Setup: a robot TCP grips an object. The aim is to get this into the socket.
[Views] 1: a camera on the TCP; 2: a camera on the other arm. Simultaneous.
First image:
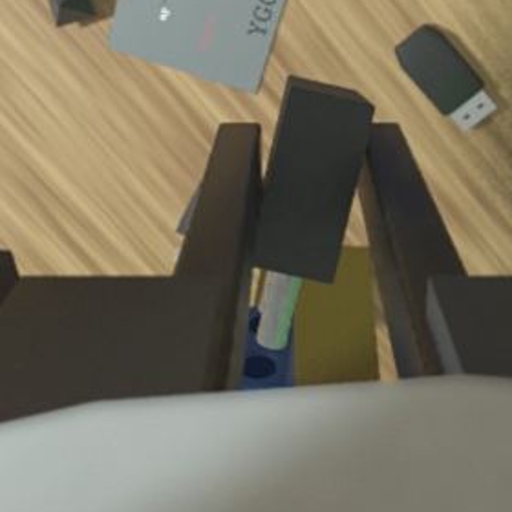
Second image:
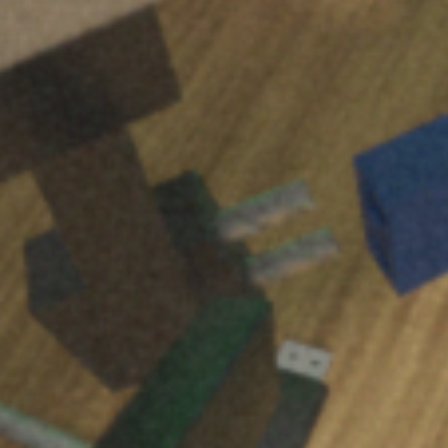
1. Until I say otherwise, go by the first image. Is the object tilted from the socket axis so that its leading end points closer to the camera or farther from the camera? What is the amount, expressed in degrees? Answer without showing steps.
10° closer
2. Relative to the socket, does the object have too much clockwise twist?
No.
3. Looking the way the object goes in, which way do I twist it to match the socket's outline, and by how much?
Clockwise, 3°
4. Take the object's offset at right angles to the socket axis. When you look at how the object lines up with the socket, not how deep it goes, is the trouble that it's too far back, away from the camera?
No
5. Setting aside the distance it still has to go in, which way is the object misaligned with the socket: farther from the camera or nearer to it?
Nearer
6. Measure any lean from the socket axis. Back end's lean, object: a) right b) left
a
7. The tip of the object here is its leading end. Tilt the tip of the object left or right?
Right
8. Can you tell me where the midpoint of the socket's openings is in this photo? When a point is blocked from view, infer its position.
(261, 341)
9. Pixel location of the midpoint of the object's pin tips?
(271, 325)
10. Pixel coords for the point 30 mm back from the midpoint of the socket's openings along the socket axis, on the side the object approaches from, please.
(259, 184)
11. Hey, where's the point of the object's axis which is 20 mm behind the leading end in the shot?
(298, 211)
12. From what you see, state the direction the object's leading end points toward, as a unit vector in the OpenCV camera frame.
[-0.23, 0.97, 0.06]
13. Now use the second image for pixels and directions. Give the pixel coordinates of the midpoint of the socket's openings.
(375, 230)
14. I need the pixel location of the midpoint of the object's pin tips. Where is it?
(322, 217)
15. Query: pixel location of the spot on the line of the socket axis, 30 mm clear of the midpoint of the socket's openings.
(188, 320)
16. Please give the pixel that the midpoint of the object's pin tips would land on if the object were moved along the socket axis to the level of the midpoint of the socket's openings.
(364, 197)
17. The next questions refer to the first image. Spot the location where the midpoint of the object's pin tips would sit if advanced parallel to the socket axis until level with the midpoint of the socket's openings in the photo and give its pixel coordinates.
(271, 361)
